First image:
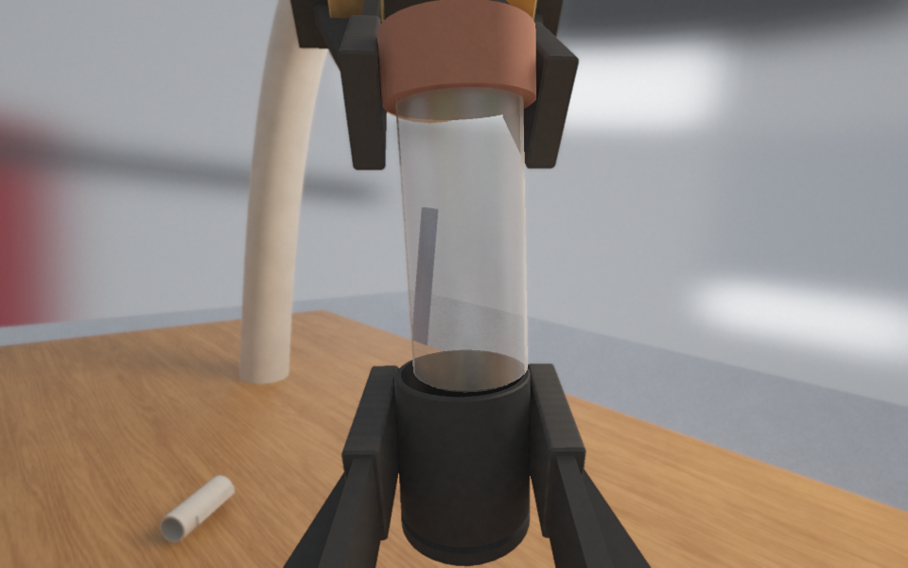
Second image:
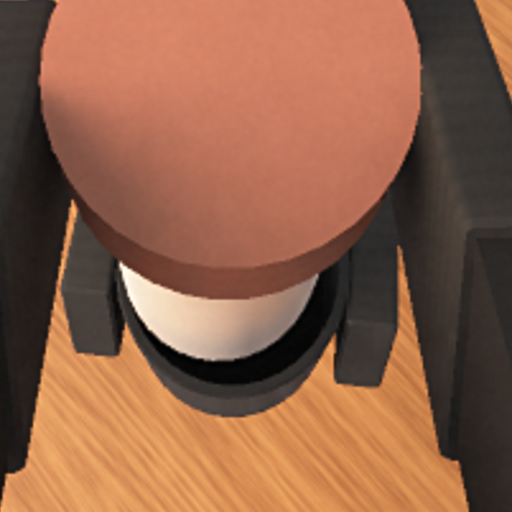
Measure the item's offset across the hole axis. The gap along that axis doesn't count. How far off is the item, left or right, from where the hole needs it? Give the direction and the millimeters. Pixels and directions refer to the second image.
2 mm left
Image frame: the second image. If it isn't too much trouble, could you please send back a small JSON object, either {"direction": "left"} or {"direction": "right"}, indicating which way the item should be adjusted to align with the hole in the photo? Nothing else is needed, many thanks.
{"direction": "right"}
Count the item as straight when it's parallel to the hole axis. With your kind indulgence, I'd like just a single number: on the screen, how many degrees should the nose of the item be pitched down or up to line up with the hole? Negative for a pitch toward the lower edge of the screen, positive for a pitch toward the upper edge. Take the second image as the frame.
+2°
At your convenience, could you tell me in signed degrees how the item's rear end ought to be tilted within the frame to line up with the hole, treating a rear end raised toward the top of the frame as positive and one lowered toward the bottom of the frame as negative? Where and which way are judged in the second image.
-2°
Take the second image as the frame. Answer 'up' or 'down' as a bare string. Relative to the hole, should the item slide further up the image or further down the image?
down
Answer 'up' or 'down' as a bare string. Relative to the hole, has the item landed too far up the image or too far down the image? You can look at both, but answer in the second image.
up
